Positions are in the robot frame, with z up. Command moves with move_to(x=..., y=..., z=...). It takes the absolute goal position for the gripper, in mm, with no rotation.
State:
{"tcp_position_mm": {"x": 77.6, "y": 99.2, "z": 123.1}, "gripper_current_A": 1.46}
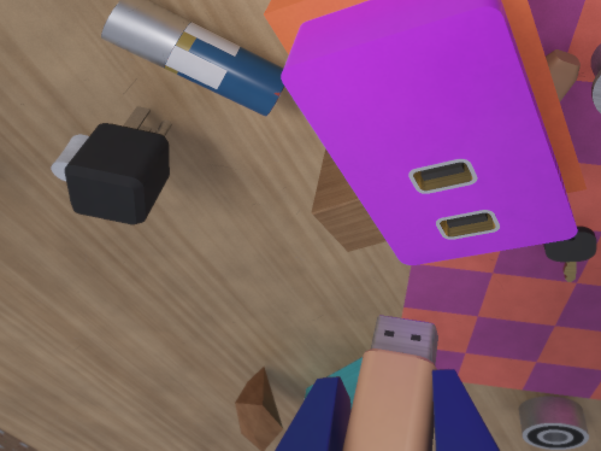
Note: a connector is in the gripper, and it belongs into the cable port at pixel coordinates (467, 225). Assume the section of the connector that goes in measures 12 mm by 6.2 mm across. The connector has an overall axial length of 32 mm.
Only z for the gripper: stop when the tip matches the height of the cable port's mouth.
move_to(x=77.6, y=99.2, z=99.2)
